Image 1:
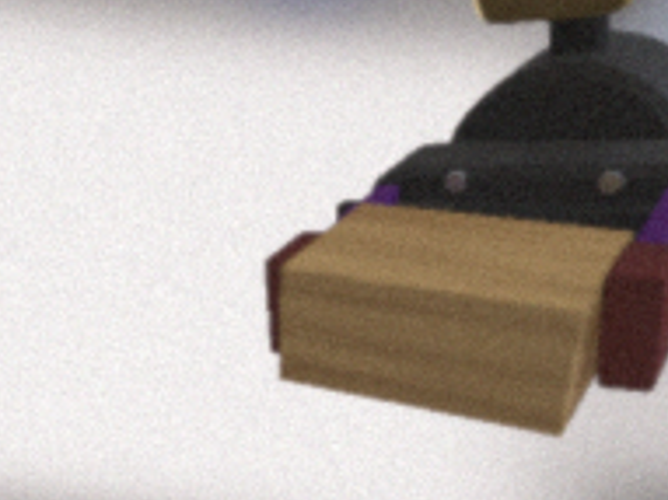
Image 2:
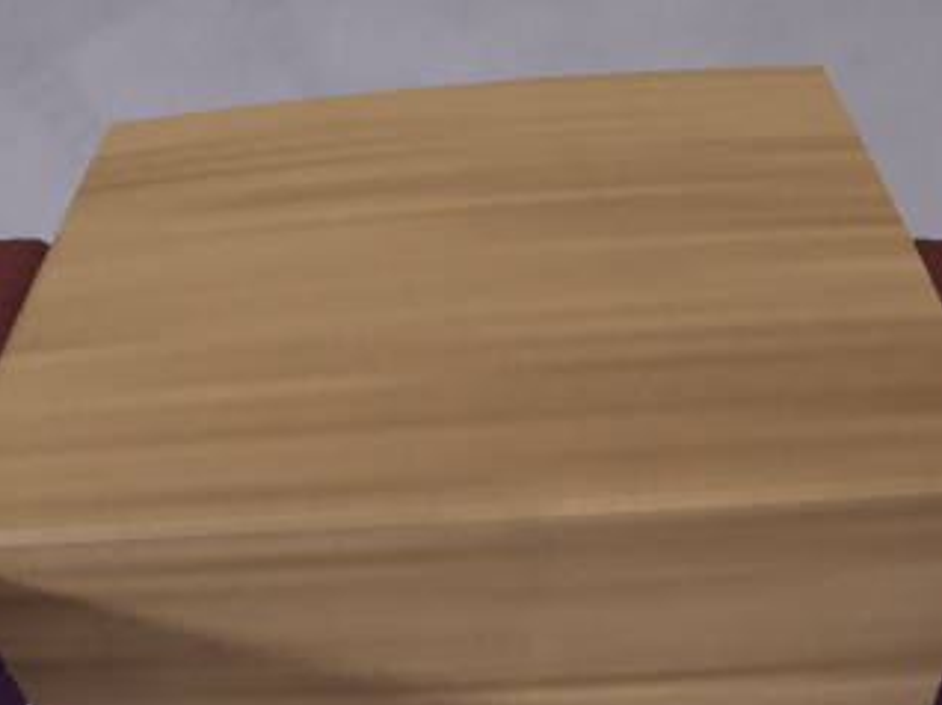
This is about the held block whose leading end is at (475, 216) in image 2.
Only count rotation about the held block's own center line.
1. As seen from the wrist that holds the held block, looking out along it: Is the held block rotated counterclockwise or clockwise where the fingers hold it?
counterclockwise
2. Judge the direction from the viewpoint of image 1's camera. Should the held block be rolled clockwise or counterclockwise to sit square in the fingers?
counterclockwise
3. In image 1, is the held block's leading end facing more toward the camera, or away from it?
toward
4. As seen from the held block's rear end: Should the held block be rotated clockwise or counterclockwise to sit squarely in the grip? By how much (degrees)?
clockwise, 5.1°
